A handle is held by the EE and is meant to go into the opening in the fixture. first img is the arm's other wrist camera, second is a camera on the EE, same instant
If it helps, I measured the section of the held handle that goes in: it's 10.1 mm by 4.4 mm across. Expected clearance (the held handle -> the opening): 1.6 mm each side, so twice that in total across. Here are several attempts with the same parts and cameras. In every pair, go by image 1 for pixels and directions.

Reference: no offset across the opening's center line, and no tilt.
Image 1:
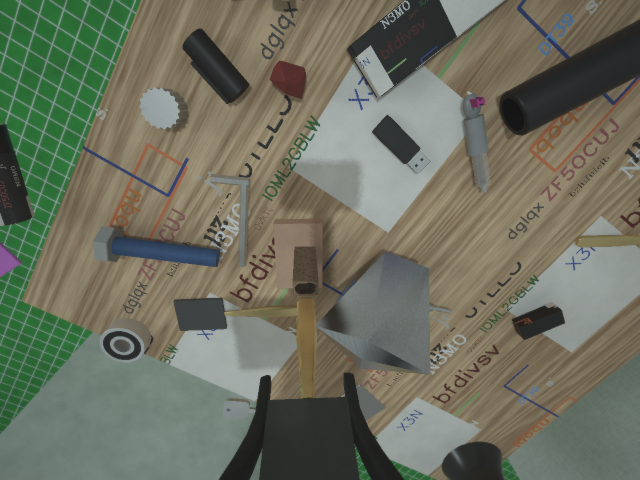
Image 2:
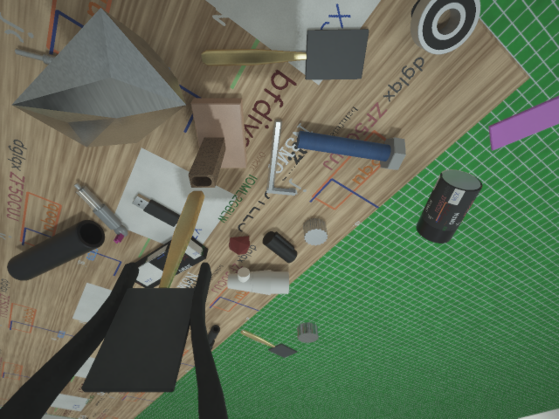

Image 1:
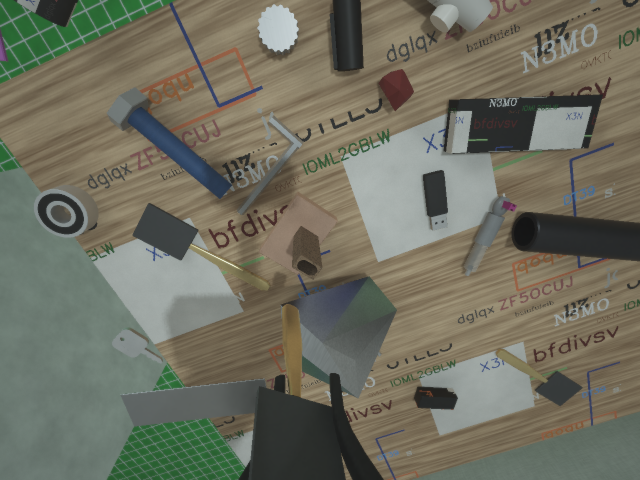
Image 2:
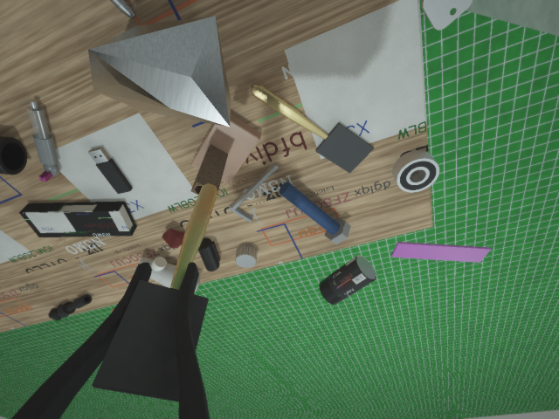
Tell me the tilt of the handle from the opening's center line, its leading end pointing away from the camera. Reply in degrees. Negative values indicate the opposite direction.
4
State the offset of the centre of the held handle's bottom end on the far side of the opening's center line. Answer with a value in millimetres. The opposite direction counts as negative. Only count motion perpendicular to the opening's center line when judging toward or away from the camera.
17
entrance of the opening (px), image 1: (307, 267)

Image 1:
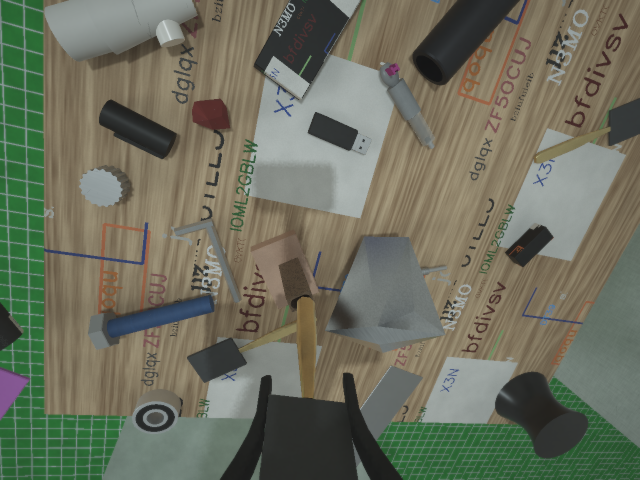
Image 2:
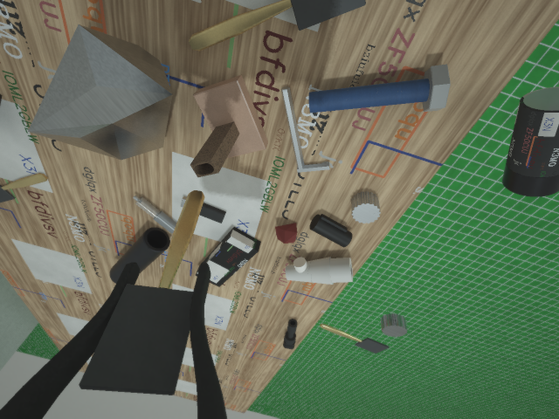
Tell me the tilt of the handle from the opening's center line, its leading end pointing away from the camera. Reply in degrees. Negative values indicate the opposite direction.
0
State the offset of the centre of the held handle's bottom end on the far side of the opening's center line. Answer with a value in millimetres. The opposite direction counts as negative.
-8
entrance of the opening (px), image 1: (300, 301)

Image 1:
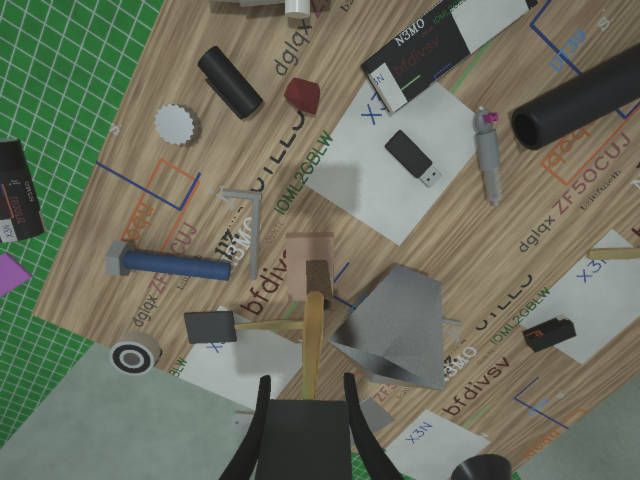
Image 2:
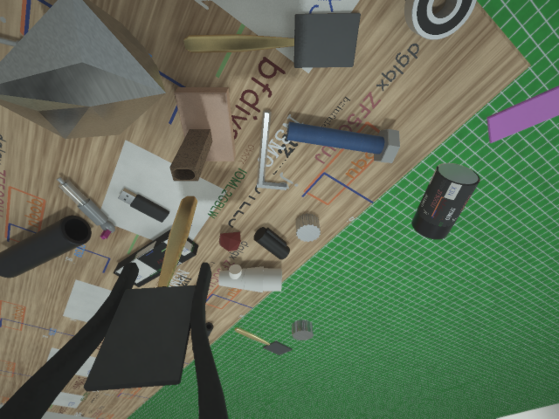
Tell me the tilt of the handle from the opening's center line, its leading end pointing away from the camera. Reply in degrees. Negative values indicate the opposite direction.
-4
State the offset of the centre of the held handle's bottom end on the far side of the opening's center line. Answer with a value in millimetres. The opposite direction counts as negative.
-13
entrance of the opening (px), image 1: (319, 304)

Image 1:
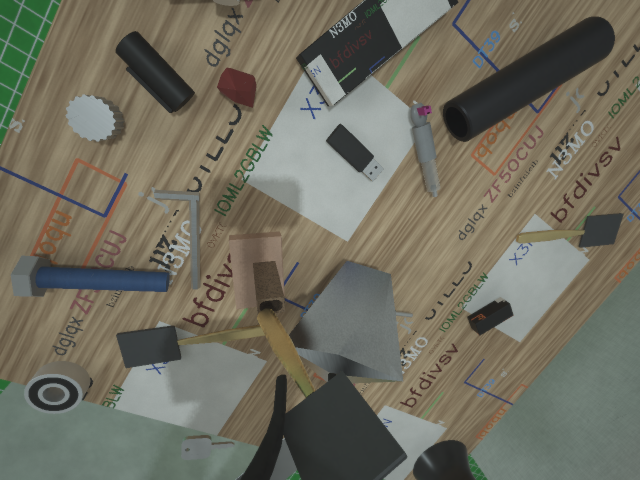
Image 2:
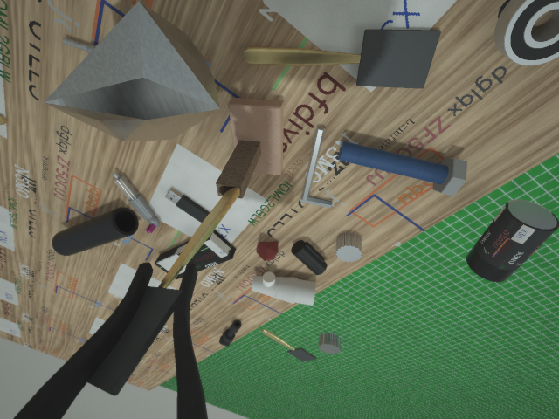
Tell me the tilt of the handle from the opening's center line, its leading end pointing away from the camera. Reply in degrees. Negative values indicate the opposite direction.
2
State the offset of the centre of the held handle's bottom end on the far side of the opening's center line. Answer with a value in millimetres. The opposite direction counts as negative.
2
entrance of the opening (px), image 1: (271, 306)
